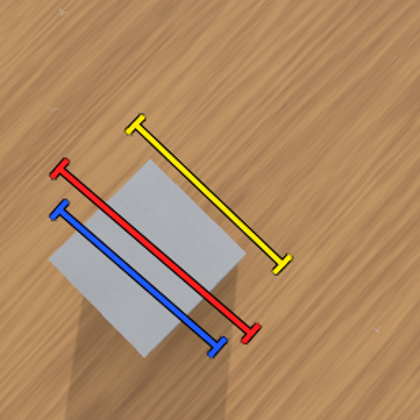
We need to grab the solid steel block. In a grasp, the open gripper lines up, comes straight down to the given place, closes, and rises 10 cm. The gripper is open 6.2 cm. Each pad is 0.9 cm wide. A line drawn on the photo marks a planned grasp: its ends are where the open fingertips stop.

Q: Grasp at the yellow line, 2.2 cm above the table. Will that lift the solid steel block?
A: No.
